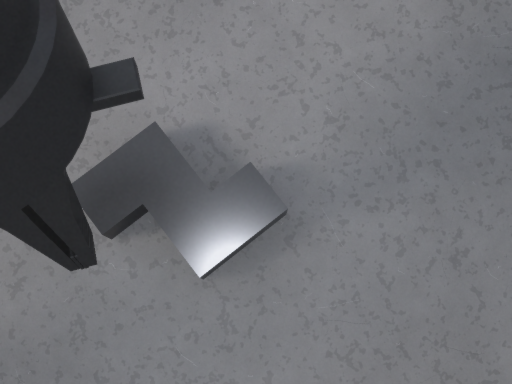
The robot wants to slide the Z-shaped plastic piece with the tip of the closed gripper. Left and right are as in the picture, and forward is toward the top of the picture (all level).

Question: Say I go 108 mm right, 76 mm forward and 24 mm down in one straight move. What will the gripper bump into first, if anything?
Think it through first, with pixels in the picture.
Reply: Path of the gripper's tip: (82, 253) to (315, 106)
Height above the table: 46 mm to 22 mm
Nothing is in the way.
Answer: Nothing
